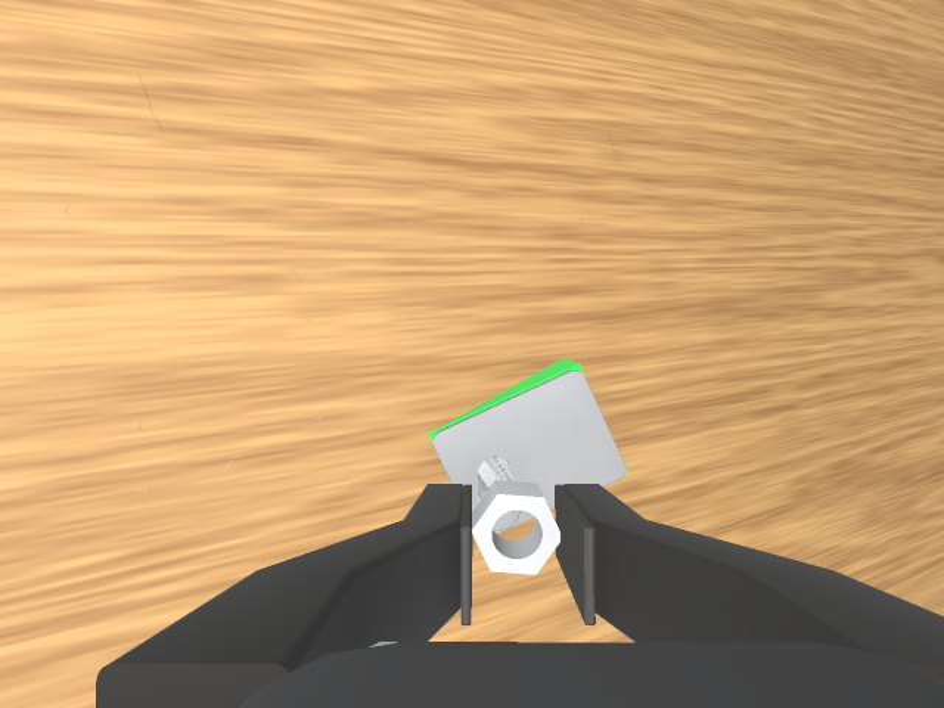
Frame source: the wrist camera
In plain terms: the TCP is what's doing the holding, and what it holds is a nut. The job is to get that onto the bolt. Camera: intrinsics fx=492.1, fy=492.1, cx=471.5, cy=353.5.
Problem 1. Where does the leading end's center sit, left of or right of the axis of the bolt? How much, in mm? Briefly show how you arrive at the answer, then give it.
Leading end at (512, 517), bolt at (499, 510)
Gap along the axis ≈ 8.1 mm
Pushed straight on, it lands at (510, 505)
Its miss has a component of 11.7 px right
Scale that way ≈ 3.62 px/mm
Offset = 11.7 / 3.62 = 3.2 mm
Final answer: right, 3.2 mm
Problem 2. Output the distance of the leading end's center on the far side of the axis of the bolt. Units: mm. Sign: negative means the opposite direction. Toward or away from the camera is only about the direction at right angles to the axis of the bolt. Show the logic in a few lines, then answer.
Leading end at (512, 517), bolt at (499, 510)
Gap along the axis ≈ 8.1 mm
Pushed straight on, it lands at (510, 505)
Its miss has a component of 3.6 px closer to the camera
Scale that way ≈ 3.51 px/mm
Offset = 3.6 / 3.51 = 1.0 mm
Final answer: -1.0
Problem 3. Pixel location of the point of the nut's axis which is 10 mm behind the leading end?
(517, 534)
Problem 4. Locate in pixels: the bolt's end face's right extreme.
(519, 507)
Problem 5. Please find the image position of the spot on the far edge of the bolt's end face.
(502, 530)
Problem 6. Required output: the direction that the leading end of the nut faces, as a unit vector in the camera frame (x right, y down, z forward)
[-0.02, -0.08, 1.00]
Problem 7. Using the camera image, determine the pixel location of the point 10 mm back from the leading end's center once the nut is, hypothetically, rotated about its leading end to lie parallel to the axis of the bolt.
(515, 534)
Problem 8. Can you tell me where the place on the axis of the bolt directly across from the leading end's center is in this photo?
(500, 522)
